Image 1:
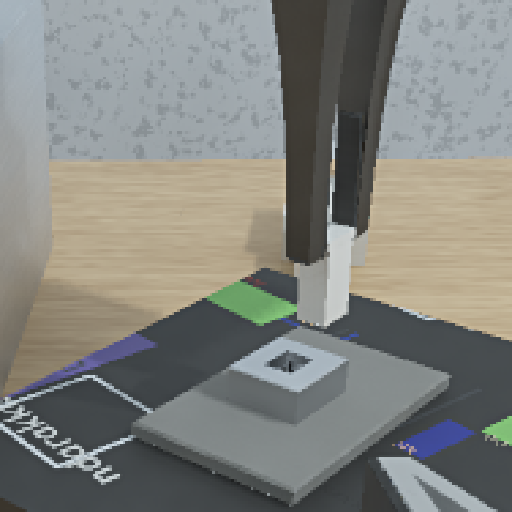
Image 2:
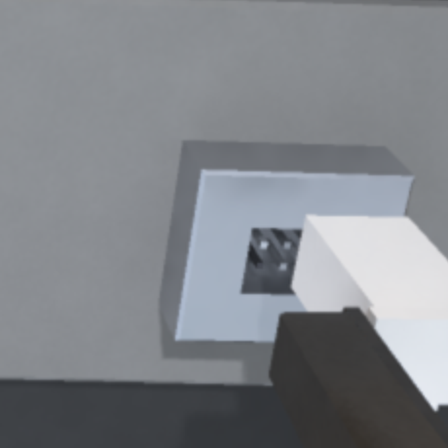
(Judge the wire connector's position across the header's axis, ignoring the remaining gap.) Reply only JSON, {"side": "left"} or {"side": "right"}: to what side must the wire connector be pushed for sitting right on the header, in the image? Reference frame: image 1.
{"side": "left"}
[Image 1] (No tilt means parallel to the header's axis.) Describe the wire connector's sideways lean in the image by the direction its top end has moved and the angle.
Left, 2°
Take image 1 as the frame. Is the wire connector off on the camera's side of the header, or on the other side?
the camera's side
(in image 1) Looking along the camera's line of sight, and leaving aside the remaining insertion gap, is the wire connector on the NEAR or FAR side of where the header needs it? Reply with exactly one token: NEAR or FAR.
NEAR
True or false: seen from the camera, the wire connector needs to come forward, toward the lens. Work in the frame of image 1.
False
